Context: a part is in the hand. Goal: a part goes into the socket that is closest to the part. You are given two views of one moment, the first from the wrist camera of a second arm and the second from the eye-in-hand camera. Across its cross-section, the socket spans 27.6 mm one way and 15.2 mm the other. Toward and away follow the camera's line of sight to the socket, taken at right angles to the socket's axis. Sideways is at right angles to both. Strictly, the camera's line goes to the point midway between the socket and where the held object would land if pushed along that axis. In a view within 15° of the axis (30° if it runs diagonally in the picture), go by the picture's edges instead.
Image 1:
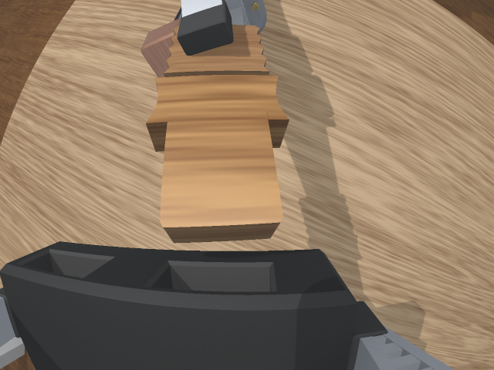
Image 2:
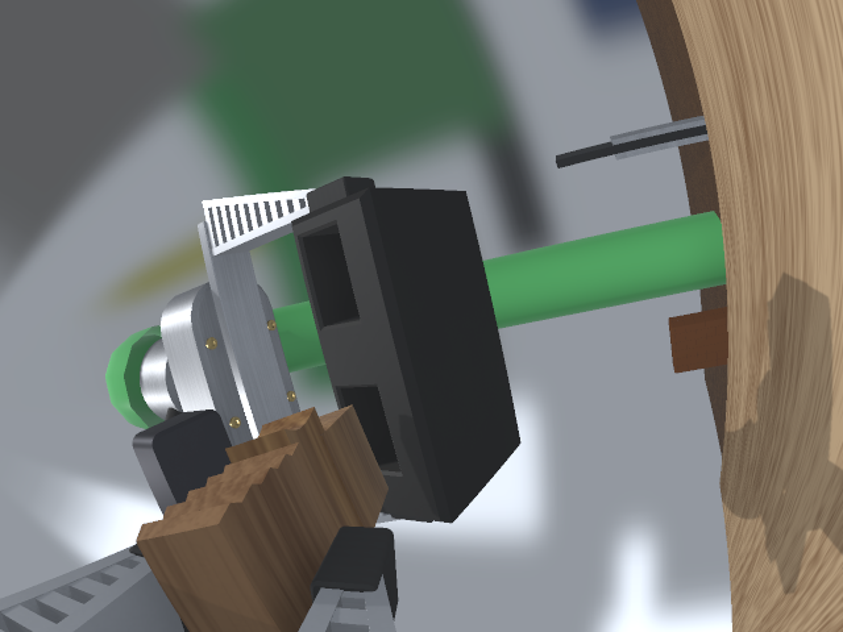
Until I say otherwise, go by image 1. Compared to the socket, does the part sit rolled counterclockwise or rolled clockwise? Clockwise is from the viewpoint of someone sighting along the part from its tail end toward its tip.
Counterclockwise
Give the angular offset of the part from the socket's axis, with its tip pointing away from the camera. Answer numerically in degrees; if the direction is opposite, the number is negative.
-31.1
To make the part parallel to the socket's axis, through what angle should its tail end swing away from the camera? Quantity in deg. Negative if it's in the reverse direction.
-31.1
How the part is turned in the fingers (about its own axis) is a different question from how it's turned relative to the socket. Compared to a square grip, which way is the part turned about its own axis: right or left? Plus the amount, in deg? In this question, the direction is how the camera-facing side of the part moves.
19.6° right
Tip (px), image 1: (222, 234)
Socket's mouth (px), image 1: (213, 274)
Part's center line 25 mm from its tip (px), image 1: (218, 145)
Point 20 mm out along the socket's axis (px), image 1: (208, 192)
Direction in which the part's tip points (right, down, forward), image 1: [0.08, 0.89, -0.44]
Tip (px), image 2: (349, 453)
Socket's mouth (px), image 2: (368, 431)
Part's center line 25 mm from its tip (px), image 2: (325, 487)
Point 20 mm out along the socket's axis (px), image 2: (322, 460)
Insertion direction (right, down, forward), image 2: [0.54, -0.21, 0.82]
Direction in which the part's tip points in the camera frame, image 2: [0.07, -0.03, 1.00]
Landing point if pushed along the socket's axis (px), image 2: (371, 439)
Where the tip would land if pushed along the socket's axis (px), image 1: (224, 274)
